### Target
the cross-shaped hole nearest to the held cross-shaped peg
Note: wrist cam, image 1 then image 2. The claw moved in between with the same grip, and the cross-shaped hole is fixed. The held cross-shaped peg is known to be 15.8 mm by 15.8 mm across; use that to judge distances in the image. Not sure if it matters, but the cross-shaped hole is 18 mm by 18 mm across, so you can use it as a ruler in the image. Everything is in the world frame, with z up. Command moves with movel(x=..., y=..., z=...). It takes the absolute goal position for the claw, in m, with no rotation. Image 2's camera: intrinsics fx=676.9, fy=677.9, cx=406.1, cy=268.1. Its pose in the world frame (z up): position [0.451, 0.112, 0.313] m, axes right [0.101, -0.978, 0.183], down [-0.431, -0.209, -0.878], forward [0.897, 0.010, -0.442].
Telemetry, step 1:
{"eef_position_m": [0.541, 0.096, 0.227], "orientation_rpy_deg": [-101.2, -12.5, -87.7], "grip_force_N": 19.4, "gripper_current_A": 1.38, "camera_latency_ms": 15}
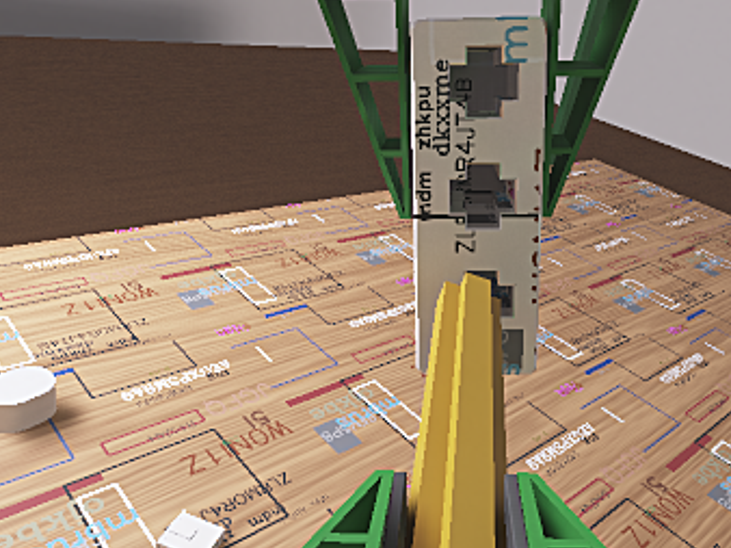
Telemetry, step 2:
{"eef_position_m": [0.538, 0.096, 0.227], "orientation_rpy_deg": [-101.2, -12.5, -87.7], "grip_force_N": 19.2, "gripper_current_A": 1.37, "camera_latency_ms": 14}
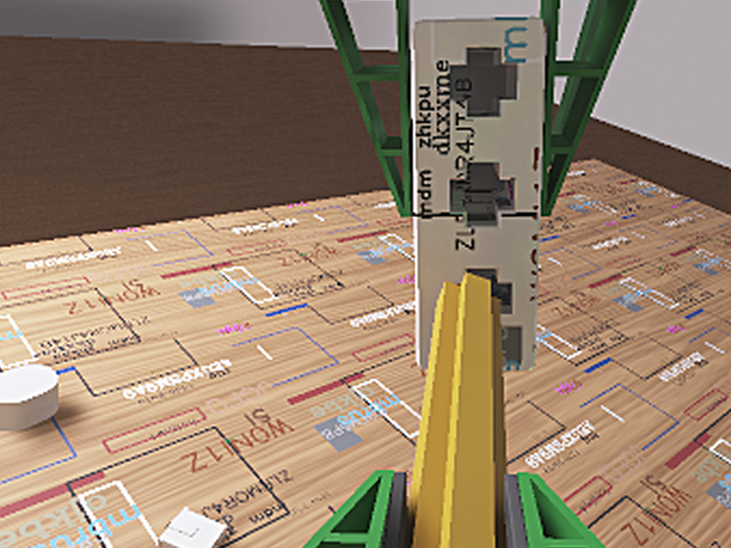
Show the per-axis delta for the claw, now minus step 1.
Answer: [-0.003, 0.000, 0.000]
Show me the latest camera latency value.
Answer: 14 ms
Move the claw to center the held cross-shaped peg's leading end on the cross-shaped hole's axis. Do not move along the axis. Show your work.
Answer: Now at [0.538, 0.096, 0.227]
Move by [0.000, -0.005, -0.002]
x: 0.538 + 0.000 = 0.538
y: 0.096 - 0.005 = 0.091
z: 0.227 - 0.002 = 0.225
Answer: movel(x=0.538, y=0.091, z=0.225)
